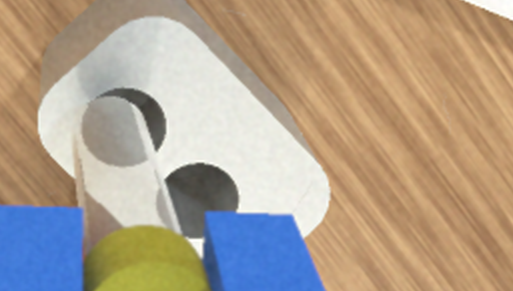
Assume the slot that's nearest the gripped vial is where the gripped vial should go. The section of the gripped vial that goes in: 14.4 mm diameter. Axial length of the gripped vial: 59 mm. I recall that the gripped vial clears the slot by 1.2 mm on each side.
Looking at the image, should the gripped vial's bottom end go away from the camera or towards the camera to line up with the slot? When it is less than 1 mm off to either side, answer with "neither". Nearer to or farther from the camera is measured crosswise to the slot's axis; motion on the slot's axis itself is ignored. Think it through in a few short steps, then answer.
Tip at (107, 130), slot at (123, 127)
Gap along the axis ≈ 6.6 mm
Pushed straight in, it lands at (106, 116)
Its miss has a component of 13.9 px towards the camera
Scale that way ≈ 4.77 px/mm
Offset = 13.9 / 4.77 = 2.9 mm
Answer: away
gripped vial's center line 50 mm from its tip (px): (142, 284)
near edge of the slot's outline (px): (118, 88)
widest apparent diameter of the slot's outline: 86 px
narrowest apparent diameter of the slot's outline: 79 px
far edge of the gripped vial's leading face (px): (111, 161)
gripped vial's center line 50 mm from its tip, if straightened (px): (124, 284)
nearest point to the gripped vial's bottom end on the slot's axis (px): (126, 142)
